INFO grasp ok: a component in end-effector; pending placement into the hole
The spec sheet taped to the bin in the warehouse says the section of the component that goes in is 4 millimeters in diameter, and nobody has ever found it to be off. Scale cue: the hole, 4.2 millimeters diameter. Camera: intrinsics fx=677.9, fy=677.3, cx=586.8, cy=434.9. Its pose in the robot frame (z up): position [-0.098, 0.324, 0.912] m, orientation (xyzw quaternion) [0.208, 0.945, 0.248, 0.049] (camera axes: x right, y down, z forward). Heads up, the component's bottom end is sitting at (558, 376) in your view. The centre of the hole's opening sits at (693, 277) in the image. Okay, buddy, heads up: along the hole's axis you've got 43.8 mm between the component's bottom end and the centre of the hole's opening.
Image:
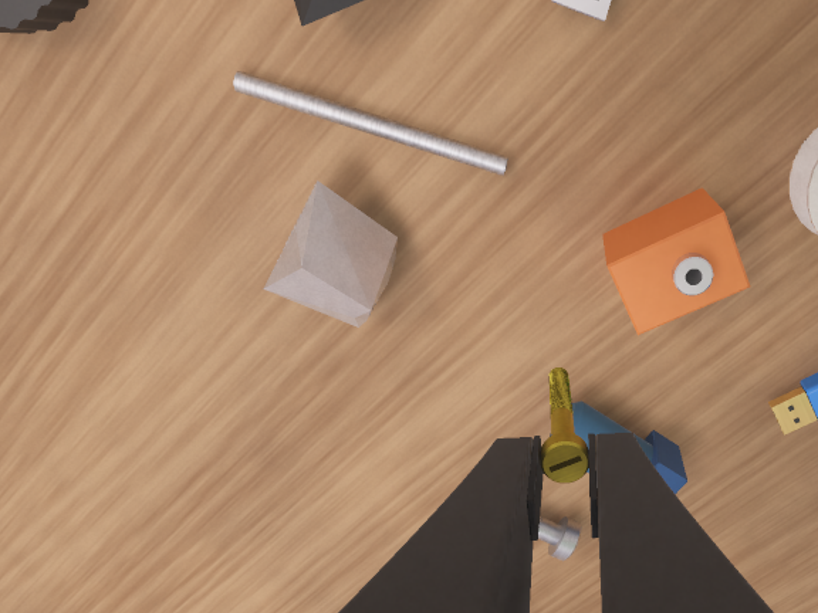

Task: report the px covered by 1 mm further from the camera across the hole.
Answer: 3.9

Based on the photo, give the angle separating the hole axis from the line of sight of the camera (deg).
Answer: 19

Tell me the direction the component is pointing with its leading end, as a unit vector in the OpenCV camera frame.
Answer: [-0.07, -0.49, 0.87]

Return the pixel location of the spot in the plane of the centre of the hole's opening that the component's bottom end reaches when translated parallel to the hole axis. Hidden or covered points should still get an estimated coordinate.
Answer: (563, 304)

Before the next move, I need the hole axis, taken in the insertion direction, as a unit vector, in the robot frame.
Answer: [0.00, 0.00, -1.00]

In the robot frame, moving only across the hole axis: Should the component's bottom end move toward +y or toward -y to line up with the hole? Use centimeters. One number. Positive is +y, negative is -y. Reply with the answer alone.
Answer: +0.7

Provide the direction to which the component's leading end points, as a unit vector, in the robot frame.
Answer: [0.05, -0.02, -1.00]

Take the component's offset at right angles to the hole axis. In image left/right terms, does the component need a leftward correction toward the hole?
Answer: No

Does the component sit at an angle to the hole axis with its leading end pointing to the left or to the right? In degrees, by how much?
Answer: 3° left

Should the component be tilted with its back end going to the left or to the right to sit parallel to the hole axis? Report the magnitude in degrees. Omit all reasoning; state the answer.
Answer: 3° left

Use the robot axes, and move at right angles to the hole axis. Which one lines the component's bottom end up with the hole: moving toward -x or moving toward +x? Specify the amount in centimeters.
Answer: 3.2 cm -x
